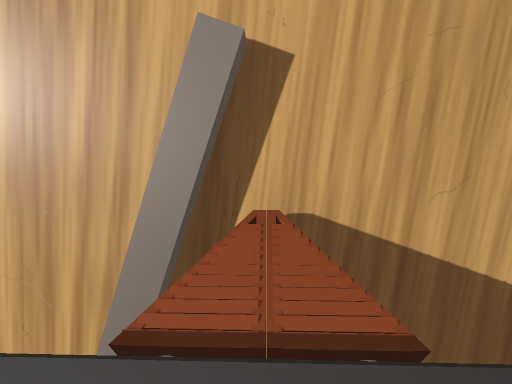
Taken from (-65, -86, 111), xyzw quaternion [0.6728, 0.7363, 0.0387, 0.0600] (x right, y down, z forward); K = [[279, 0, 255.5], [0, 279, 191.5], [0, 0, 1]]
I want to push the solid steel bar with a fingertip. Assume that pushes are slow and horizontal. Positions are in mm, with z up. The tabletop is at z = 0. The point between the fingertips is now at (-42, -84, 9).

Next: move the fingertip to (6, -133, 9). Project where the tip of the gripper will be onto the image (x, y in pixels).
(132, 318)

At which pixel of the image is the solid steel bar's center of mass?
(164, 219)

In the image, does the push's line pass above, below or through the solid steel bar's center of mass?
Below it

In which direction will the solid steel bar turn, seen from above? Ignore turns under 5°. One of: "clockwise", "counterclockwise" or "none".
clockwise
